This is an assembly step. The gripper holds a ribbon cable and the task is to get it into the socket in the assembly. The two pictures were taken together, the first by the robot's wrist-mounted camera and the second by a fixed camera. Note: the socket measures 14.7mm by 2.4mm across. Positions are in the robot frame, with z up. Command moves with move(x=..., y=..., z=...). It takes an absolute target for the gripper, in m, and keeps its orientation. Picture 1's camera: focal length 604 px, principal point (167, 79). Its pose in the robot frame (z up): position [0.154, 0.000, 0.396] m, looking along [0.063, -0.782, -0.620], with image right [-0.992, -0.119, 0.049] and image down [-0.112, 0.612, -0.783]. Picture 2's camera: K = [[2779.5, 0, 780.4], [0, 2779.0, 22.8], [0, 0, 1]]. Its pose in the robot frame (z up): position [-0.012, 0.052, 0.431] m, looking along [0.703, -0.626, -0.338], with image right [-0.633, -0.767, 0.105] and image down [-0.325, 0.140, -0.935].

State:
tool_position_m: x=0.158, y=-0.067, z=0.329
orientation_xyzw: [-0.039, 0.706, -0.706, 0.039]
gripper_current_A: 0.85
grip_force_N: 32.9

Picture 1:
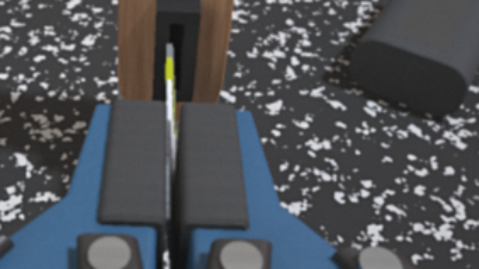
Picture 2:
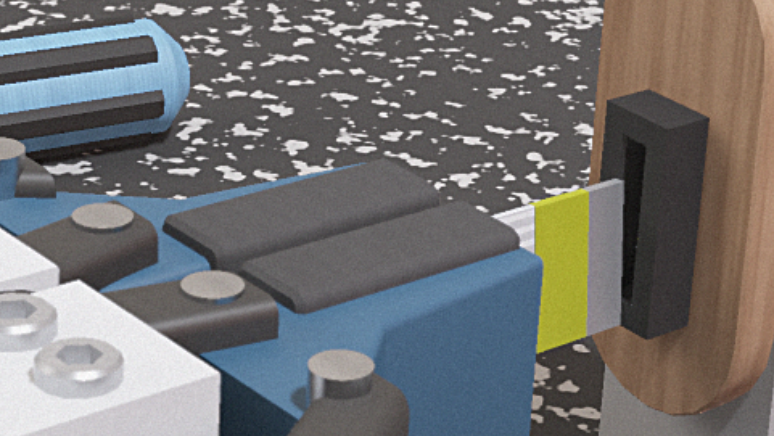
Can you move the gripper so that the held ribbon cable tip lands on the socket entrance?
move(x=0.157, y=-0.067, z=0.332)
